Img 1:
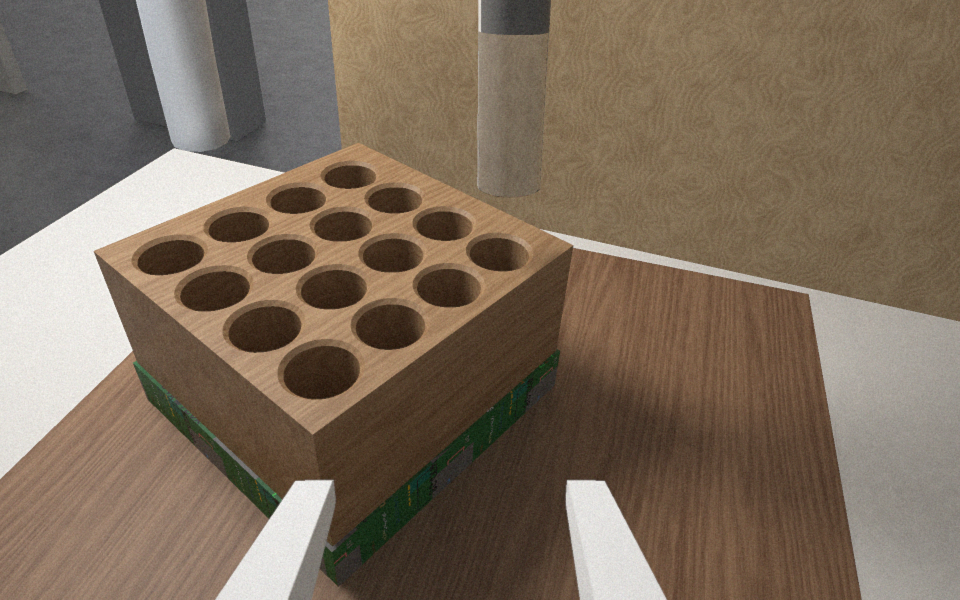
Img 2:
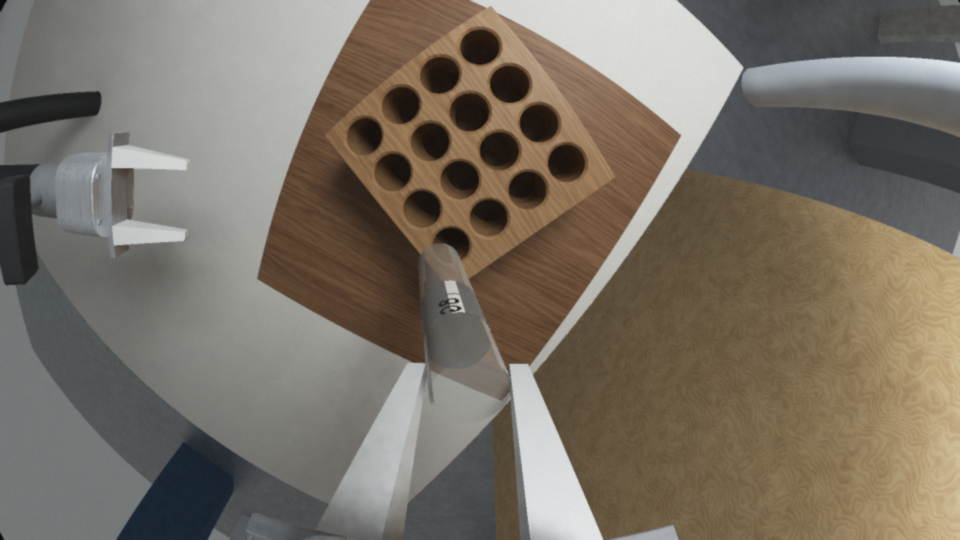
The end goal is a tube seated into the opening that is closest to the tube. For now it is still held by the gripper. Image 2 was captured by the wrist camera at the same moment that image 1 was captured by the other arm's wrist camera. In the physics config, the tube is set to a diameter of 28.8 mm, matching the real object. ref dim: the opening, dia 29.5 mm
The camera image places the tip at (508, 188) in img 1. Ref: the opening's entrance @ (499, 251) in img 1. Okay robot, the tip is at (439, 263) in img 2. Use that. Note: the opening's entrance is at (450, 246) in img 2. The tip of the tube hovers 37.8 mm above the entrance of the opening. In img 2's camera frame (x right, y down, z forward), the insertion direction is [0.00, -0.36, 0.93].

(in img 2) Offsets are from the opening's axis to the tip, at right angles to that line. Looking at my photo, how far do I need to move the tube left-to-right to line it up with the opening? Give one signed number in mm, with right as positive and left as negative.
+4.2 mm

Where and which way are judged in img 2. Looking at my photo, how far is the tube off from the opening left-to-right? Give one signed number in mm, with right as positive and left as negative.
-4.2 mm

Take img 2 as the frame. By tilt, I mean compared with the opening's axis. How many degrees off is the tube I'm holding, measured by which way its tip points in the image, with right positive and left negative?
-11°

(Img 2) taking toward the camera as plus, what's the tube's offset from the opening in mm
-2.1 mm

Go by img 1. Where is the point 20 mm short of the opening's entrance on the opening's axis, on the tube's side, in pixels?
(502, 216)

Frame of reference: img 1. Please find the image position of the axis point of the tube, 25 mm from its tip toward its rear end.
(510, 132)

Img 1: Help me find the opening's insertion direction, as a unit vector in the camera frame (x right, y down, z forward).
[-0.05, 0.78, 0.63]

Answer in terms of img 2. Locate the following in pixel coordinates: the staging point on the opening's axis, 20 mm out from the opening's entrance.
(448, 254)

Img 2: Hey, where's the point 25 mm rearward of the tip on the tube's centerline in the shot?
(442, 276)

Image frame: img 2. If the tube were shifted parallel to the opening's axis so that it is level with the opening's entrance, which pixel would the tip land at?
(445, 247)

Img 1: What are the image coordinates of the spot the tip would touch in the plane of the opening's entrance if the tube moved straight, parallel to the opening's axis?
(503, 256)

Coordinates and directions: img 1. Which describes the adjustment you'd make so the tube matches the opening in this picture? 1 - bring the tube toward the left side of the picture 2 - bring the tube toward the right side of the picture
1
